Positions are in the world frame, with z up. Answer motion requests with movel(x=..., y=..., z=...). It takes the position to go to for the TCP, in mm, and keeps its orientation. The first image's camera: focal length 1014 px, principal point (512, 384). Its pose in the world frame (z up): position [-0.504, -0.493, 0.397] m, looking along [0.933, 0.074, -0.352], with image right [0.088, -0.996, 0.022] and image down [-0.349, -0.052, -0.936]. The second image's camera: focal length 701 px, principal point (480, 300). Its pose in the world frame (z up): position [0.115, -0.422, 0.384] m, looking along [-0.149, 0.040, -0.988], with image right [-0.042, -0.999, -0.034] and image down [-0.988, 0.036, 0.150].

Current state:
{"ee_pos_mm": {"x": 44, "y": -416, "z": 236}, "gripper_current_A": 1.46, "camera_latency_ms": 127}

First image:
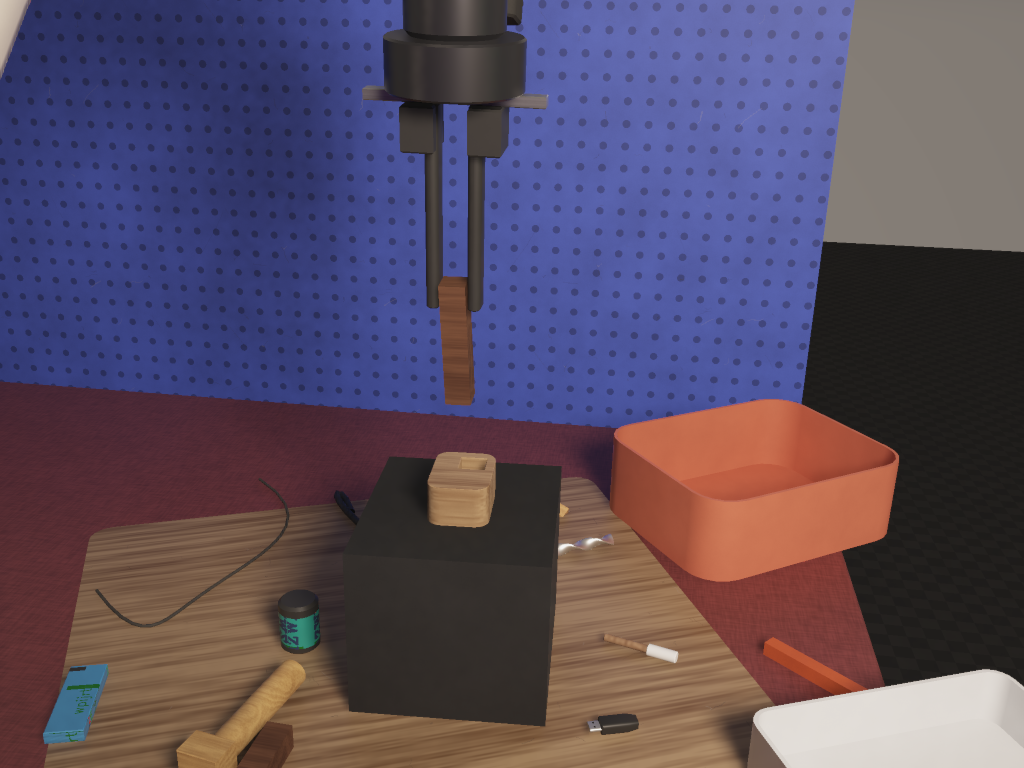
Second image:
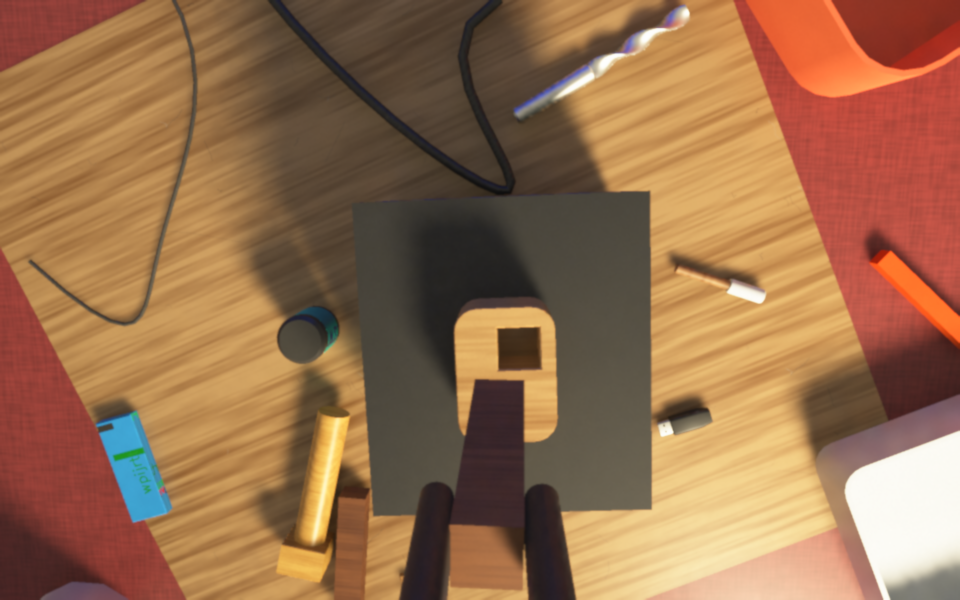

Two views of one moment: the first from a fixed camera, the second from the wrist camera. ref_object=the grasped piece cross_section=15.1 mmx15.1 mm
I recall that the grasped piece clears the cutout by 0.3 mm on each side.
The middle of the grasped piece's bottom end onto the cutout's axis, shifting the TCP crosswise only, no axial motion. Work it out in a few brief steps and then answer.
Now at {"x": 44, "y": -416, "z": 236}
Move by {"x": 7, "y": -7, "z": 0}
x: 44 + 7 = 51
y: -416 - 7 = -423
z: 236 + 0 = 236
Answer: movel(x=51, y=-423, z=236)

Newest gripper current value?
1.46 A

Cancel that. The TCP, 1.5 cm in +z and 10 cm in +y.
movel(x=44, y=-316, z=251)
